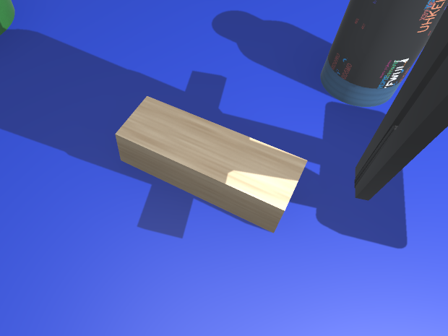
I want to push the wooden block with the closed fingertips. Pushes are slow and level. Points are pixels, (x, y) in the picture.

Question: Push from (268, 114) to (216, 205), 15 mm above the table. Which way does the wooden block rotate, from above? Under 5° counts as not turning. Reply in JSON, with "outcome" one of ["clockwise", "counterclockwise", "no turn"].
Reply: {"outcome": "clockwise"}
